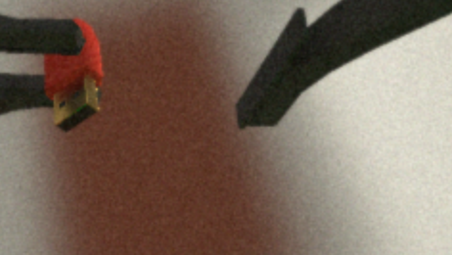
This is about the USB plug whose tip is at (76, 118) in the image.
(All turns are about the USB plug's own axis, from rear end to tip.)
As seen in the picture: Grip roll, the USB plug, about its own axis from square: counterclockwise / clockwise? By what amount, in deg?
Counterclockwise, 29°

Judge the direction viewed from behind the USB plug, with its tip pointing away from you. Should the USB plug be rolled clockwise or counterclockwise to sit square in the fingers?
Counterclockwise

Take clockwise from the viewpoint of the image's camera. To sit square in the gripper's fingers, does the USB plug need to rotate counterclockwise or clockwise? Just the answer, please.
Clockwise

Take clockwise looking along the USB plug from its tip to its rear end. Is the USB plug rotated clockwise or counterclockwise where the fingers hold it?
Counterclockwise
